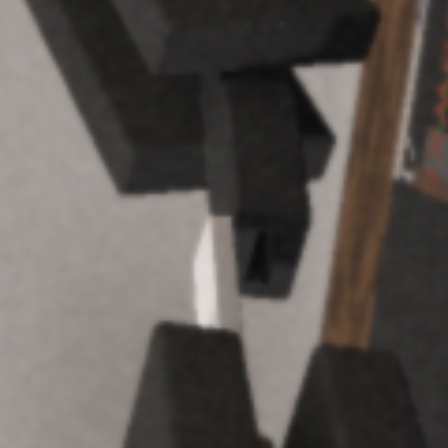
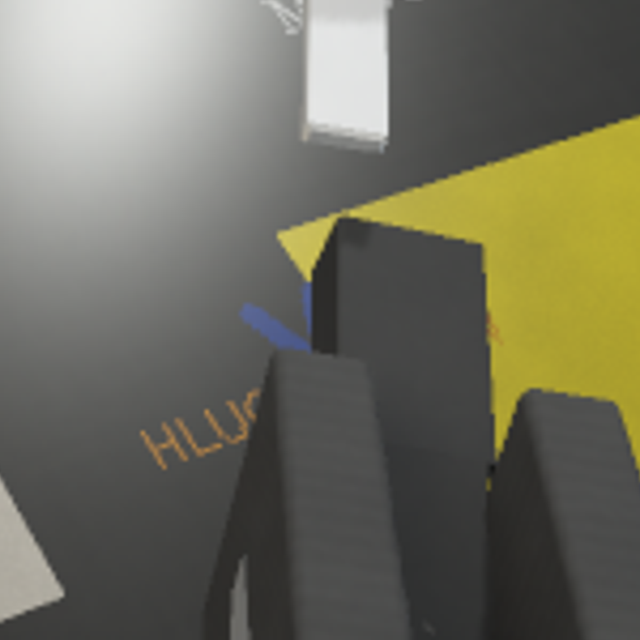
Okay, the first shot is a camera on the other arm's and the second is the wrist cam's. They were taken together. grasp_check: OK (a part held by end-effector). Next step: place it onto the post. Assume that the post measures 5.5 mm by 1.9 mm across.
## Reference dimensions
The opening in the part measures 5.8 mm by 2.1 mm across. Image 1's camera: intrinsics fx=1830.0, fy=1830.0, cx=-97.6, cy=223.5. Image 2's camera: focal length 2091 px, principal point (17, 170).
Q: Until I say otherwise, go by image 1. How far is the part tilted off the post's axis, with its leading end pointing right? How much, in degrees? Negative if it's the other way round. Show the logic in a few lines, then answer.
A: Leading end at (263, 257)
20 mm back along its center line: (246, 110)
If it were straight, that would be at (246, 110)
The difference has a component of 0.2 px left
At about 10.98 px/mm, that's 0.2 / 10.98 = 0.0 mm
Its tail end leans asin(0.0 / 20) = 0° that way
Answer: 0

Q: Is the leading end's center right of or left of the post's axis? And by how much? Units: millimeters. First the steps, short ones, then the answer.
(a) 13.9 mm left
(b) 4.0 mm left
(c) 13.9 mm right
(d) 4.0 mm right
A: Leading end at (263, 257), post at (212, 238)
Gap along the axis ≈ 4.1 mm
Pushed straight on, it lands at (267, 291)
Its miss has a component of 49.2 px right
Scale that way ≈ 12.39 px/mm
Offset = 49.2 / 12.39 = 4.0 mm
Answer: d

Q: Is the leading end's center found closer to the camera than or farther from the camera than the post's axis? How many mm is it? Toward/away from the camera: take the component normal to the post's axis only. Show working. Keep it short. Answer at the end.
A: Image 1: leading end at (263, 257), post at (212, 238)
Image 2: leading end at (396, 255), post at (344, 141)
Let g be the gap along the axis, d the offset away from image 1's camera, and s the offset to the right in image 1
s ≈ 4.0 mm
In image 1 it looks -1.9 mm out along the axis: 0.68 g - 0.73 d + 0.01 s = -1.9
In image 2 it looks 7.7 mm out along the axis: 0.73 g + 0.36 d + 0.58 s = 7.7
Solving: g = 4.2 mm, d = 6.5 mm
Answer: farther, 6.5 mm
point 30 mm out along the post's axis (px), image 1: (194, 21)
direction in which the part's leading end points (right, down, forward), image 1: [-0.07, 0.67, -0.74]
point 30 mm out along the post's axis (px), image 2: (344, 525)
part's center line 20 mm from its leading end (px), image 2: (402, 507)
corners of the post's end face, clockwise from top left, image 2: (307, 125), (389, 138), (382, 157), (300, 144)
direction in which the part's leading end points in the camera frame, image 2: [0.10, -0.74, 0.67]
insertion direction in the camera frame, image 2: [0.11, -0.74, 0.67]
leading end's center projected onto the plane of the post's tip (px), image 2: (395, 209)
